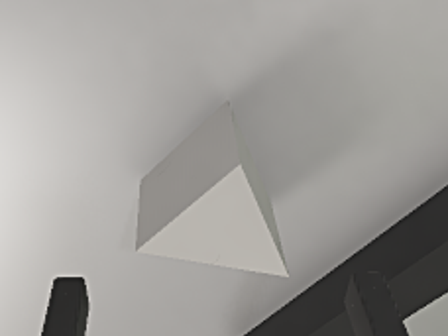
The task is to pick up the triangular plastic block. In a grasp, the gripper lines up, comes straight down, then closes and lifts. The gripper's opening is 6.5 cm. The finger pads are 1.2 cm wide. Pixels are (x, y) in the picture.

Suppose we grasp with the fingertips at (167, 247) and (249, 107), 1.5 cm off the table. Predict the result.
It's held firmly, and lifts cleanly.
